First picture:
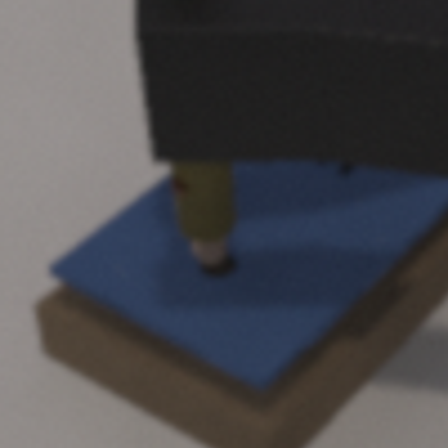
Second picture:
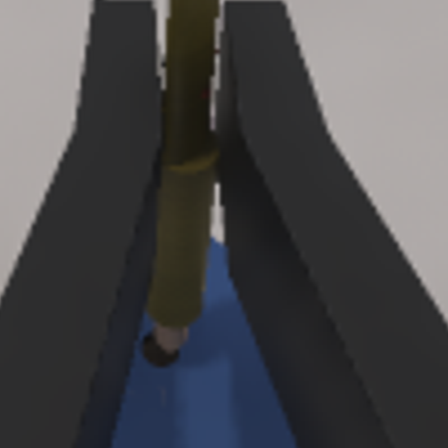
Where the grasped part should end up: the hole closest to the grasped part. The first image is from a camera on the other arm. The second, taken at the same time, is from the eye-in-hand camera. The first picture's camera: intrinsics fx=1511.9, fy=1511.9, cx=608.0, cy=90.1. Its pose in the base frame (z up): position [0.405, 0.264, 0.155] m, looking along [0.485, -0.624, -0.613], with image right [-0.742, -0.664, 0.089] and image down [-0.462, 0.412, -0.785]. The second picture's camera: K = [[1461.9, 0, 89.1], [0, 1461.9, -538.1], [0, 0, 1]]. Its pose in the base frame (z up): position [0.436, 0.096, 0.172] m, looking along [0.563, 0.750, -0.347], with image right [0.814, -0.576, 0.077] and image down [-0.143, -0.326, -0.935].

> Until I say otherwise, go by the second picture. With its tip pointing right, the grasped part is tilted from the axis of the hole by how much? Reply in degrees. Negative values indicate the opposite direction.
3

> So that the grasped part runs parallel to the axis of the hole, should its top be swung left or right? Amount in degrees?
right, 3 degrees

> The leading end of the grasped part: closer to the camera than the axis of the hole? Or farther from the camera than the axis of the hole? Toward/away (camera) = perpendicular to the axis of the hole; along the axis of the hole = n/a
farther

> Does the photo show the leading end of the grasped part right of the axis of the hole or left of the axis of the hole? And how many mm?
right, 1.0 mm

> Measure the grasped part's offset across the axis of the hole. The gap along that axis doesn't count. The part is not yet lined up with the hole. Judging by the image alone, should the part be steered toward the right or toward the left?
Toward the left
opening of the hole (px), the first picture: [218, 264]
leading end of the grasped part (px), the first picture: [211, 257]
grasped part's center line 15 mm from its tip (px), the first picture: [202, 172]
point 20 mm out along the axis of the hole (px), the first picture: [206, 144]
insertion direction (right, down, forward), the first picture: [-0.09, 0.79, 0.61]
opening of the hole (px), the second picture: [160, 348]
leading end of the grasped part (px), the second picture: [170, 341]
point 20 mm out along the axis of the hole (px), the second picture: [176, 219]
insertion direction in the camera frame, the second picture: [-0.08, 0.93, 0.35]
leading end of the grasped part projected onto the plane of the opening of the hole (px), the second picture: [169, 343]
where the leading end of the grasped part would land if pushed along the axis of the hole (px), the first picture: [211, 258]
